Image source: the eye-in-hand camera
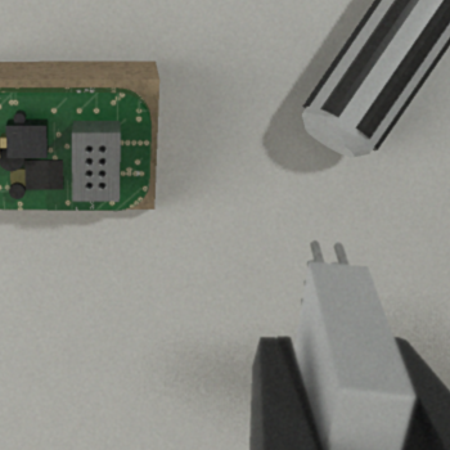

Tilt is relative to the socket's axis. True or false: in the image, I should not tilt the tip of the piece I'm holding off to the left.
False
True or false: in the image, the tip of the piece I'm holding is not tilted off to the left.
True
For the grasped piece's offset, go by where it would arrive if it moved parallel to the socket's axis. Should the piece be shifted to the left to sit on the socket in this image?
Yes
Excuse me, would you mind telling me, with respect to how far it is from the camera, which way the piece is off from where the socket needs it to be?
Too near the camera
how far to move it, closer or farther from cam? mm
farther, 8 mm
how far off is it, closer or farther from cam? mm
closer, 8 mm
